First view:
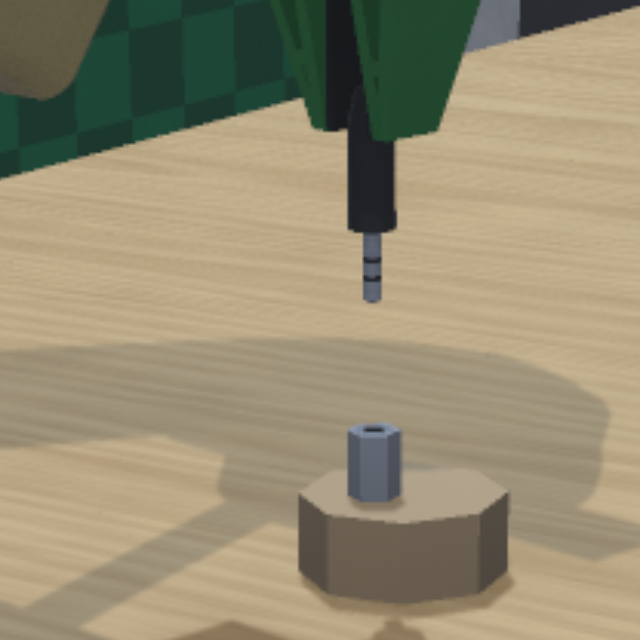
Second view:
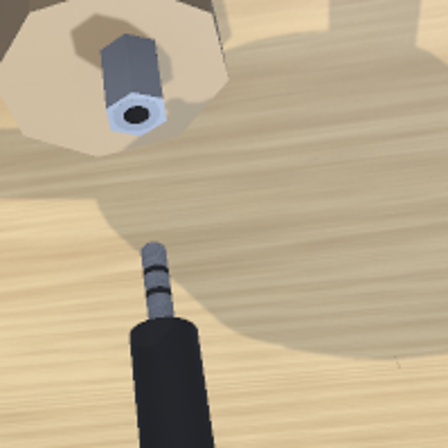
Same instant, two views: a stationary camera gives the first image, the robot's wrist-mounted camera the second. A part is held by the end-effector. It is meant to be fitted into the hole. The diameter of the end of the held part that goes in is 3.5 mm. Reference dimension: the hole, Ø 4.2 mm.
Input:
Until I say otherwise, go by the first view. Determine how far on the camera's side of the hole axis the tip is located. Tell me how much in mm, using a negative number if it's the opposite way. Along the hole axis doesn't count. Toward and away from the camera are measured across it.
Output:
0
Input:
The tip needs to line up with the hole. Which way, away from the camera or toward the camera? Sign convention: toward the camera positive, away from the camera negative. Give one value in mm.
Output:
0
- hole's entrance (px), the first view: [373, 429]
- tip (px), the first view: [372, 301]
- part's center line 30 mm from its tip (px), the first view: [371, 143]
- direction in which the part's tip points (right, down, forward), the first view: [0.02, 0.94, 0.33]
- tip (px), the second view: [152, 246]
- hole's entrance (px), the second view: [136, 115]
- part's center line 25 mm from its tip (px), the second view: [172, 410]
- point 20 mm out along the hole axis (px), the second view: [149, 217]
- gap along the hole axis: 25 mm
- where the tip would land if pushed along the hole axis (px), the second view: [136, 114]
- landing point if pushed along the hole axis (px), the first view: [373, 429]
